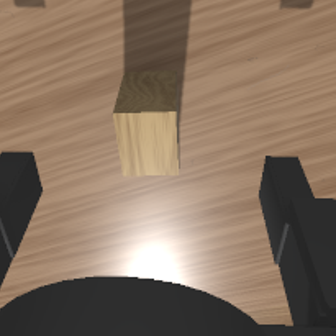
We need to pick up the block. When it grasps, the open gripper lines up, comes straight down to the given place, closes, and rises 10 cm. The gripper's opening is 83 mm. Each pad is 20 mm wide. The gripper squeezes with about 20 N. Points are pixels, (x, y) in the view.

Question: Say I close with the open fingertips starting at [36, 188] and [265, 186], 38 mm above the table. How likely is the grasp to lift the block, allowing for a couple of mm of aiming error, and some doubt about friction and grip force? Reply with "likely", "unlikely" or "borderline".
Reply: unlikely
